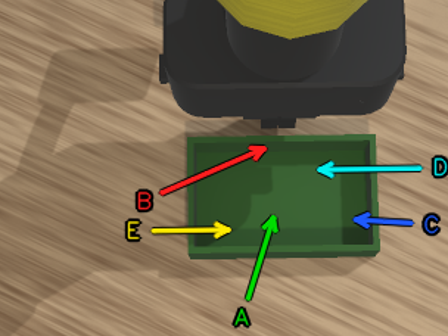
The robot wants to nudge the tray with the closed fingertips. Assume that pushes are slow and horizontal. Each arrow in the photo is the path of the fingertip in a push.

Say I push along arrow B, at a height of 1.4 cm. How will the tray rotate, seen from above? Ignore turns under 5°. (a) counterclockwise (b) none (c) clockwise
c
